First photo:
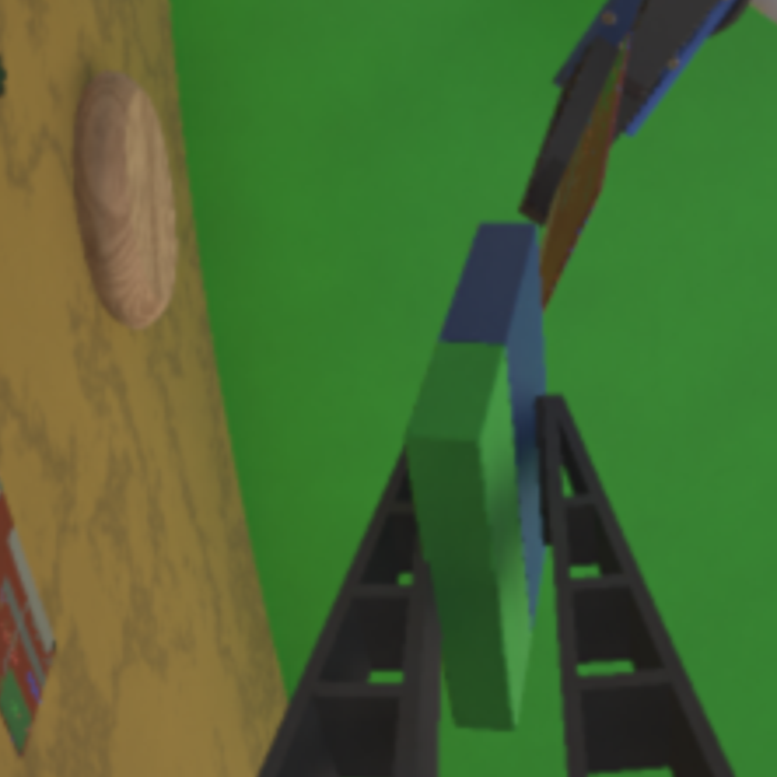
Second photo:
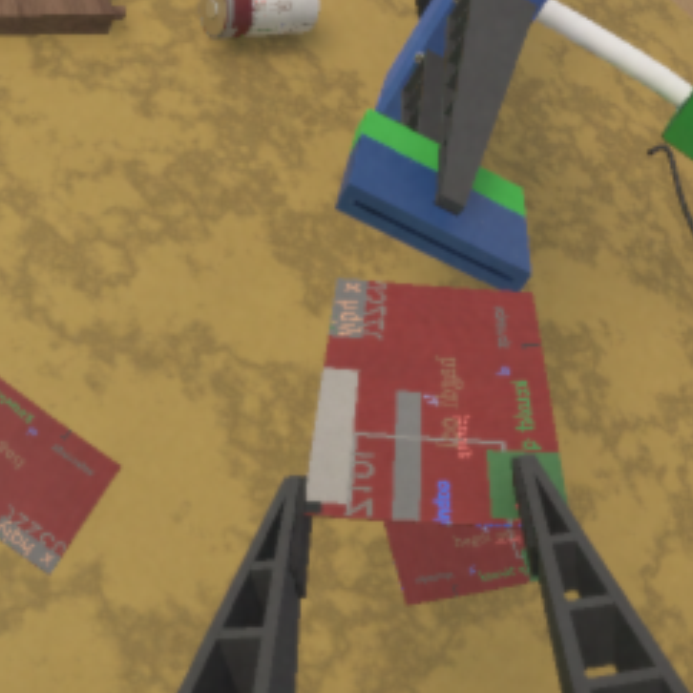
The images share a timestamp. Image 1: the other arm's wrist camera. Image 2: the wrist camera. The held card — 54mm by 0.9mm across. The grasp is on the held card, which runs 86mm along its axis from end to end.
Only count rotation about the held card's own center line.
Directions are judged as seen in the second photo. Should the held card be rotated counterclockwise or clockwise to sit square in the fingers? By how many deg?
counterclockwise, 9.8 degrees
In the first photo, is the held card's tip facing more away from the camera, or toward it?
toward
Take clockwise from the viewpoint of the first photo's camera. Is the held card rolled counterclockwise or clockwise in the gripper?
counterclockwise
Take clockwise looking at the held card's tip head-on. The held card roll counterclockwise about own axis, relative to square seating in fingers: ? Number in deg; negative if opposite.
+9.8
